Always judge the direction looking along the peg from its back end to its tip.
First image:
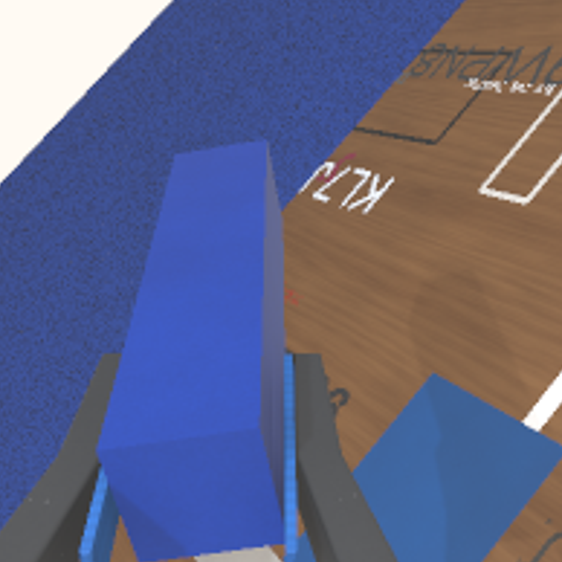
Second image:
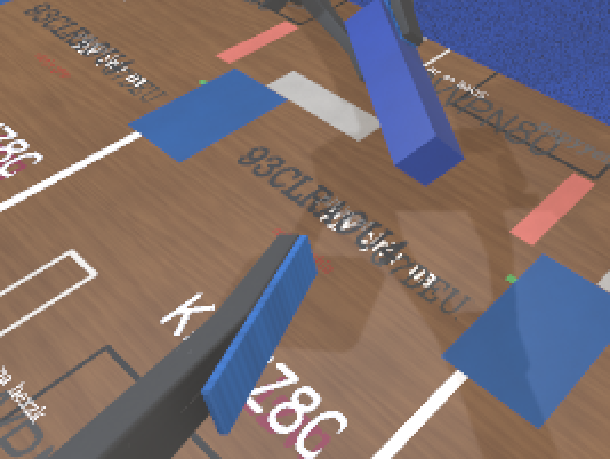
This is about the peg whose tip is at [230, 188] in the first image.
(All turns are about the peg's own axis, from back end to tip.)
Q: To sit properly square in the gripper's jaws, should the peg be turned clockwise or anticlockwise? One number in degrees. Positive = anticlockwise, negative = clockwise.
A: -10
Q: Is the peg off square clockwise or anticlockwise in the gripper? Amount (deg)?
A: Anticlockwise, 10 degrees
